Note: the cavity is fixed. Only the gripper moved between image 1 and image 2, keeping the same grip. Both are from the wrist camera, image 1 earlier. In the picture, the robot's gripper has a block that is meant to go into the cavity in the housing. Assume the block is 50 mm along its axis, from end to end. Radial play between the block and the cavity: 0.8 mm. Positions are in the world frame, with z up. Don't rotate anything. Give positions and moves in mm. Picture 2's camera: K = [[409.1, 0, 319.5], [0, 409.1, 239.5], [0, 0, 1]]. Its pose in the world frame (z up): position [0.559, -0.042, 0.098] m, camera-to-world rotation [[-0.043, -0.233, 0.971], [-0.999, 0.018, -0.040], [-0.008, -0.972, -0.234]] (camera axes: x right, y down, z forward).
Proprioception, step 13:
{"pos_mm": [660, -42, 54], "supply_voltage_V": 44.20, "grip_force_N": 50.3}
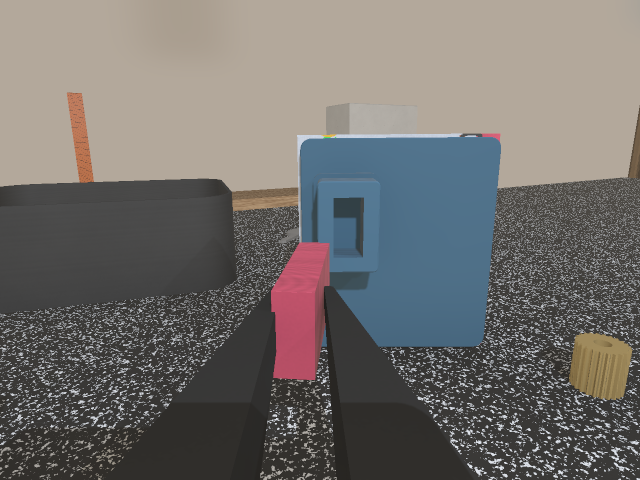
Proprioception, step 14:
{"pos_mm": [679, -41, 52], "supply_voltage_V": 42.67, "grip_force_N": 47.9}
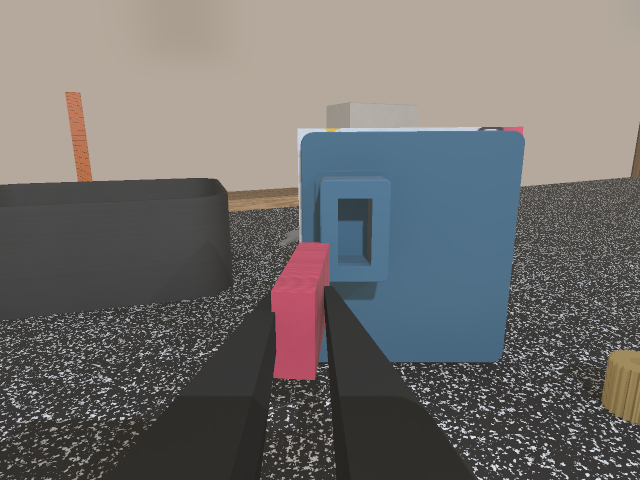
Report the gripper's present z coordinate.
52 mm

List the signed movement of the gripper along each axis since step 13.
[19, 1, -2]
